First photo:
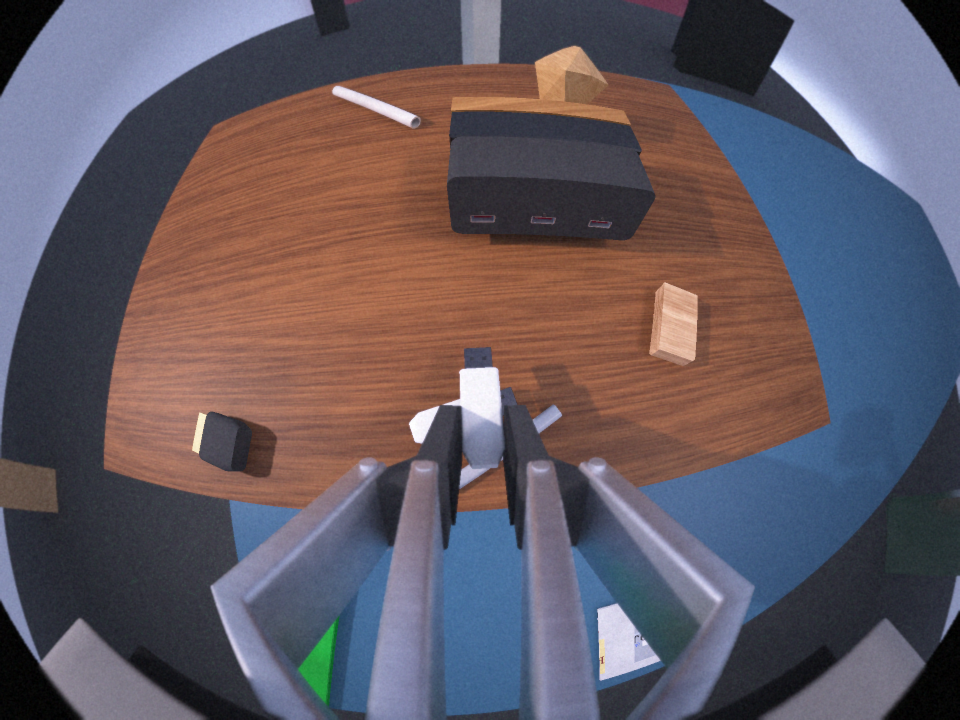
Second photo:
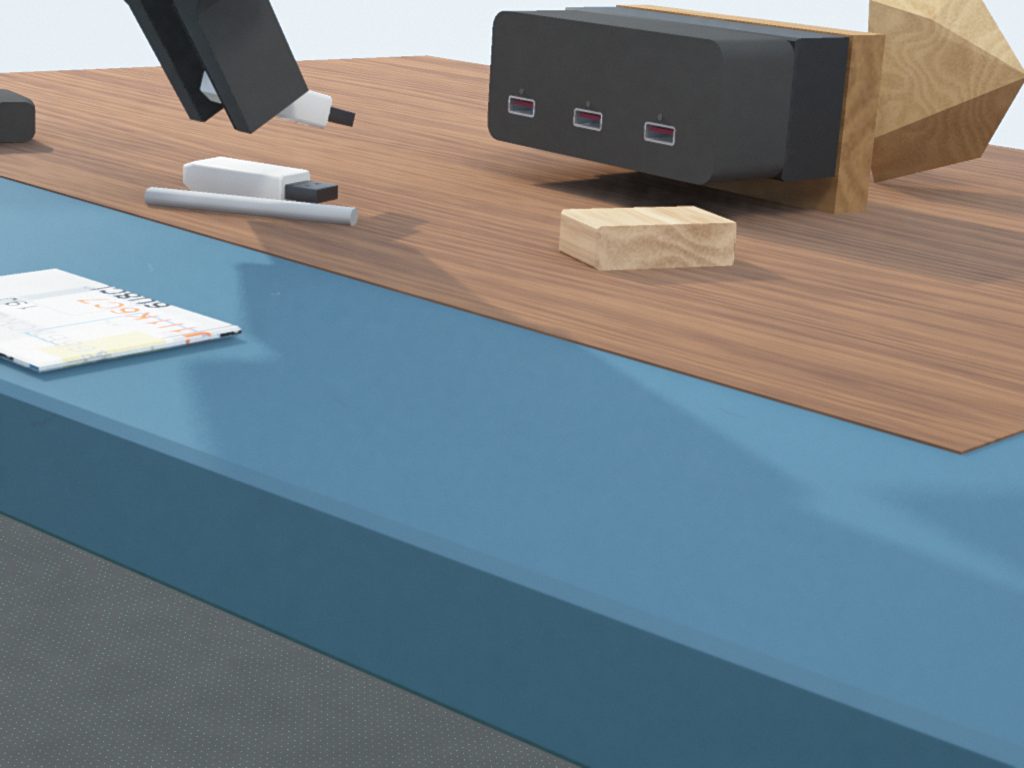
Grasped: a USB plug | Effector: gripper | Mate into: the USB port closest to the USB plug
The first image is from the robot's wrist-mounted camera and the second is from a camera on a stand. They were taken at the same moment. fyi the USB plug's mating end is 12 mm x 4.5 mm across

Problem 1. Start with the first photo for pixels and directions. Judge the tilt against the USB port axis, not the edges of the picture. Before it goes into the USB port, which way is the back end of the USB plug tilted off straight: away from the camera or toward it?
The back end is tilted 15° toward the camera.
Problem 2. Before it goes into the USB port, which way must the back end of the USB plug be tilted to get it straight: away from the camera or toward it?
The back end must be tilted 15° away from the camera.
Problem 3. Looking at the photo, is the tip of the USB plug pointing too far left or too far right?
It's pointing too far left.
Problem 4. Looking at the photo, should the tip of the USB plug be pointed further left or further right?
It should be pointed further right.
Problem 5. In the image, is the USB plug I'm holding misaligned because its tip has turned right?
No
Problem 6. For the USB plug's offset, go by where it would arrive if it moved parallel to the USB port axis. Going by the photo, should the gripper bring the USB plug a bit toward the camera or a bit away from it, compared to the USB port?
A bit toward the camera, 1.0 mm.
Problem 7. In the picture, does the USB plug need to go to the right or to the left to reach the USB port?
It needs to go to the right.
